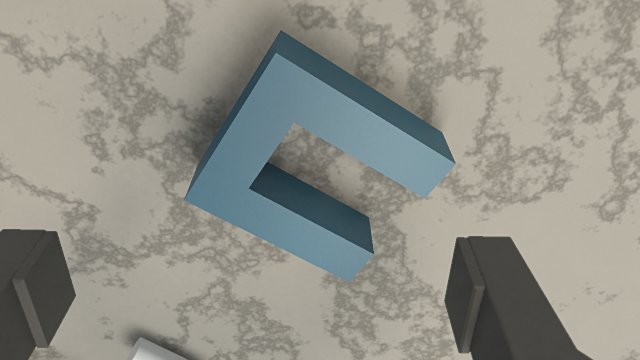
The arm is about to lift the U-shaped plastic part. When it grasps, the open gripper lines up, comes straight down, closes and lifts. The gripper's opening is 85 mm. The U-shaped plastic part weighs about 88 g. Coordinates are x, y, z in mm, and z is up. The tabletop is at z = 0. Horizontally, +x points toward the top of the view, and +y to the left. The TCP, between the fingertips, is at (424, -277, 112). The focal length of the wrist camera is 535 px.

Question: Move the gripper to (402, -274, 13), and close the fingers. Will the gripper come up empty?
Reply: Yes
